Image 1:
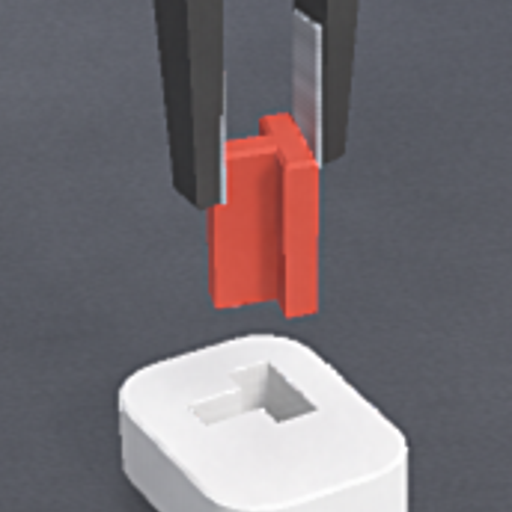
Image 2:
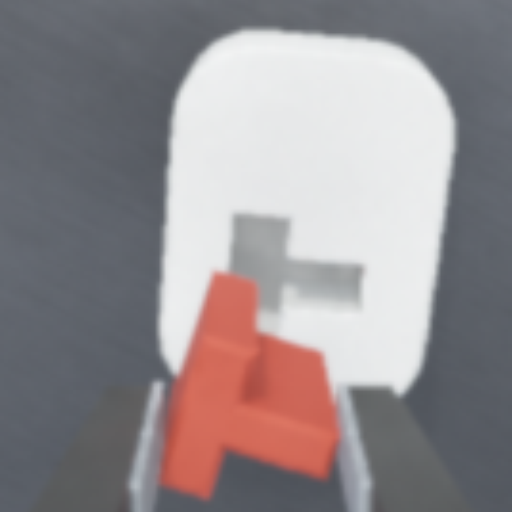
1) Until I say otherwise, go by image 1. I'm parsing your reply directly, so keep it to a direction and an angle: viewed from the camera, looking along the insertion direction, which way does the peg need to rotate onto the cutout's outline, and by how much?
counterclockwise 13°
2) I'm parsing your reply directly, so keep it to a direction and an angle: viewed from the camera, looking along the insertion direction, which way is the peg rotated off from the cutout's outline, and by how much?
clockwise 13°
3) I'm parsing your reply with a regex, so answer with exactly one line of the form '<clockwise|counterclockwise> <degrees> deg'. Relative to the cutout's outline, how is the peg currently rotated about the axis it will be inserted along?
clockwise 13 deg
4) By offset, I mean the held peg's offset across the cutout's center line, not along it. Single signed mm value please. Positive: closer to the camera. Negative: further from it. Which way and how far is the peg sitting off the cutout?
-5.2
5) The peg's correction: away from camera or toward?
Toward the camera.
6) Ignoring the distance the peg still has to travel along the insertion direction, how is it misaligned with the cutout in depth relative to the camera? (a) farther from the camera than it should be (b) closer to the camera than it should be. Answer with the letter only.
a
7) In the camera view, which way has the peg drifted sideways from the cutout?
To the right
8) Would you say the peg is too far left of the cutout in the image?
No
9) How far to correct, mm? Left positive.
3.4 mm
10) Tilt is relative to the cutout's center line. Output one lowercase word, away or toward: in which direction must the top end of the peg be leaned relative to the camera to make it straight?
away
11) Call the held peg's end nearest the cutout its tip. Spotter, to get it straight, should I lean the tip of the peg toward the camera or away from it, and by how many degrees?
Toward the camera, 5°
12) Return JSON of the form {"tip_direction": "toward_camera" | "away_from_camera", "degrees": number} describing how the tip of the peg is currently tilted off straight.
{"tip_direction": "away_from_camera", "degrees": 5}
